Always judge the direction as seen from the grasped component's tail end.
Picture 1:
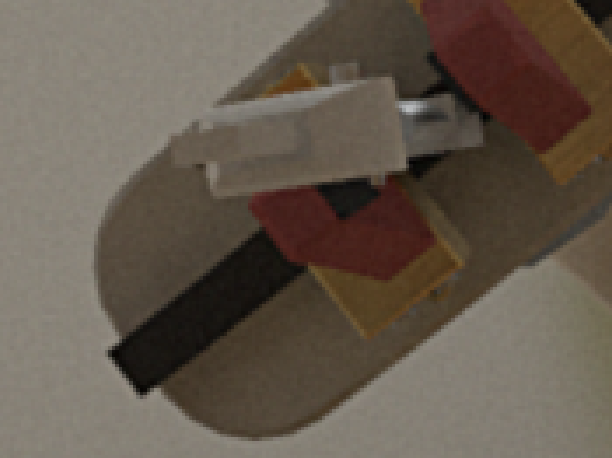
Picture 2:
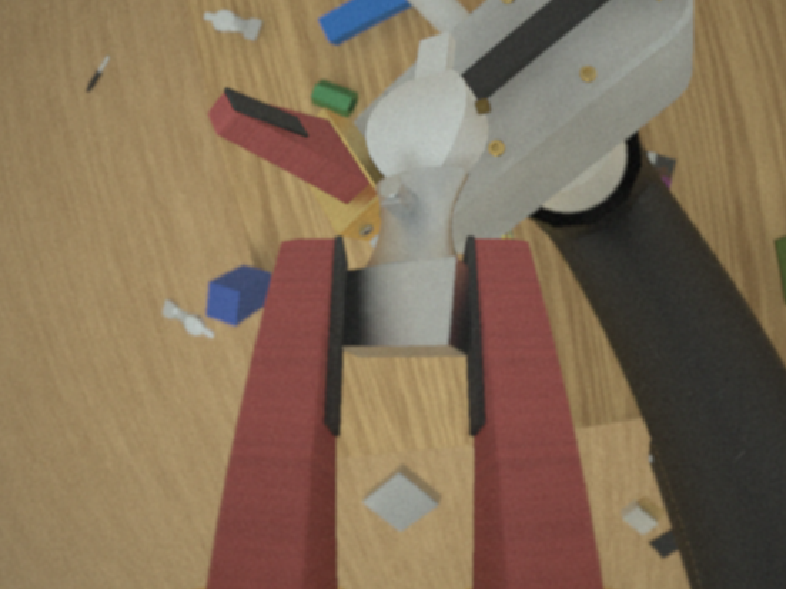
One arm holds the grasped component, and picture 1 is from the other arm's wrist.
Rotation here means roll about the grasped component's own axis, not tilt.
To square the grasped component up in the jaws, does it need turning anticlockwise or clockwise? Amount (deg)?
31° clockwise
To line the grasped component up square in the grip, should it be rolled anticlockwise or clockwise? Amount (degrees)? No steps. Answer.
31° clockwise
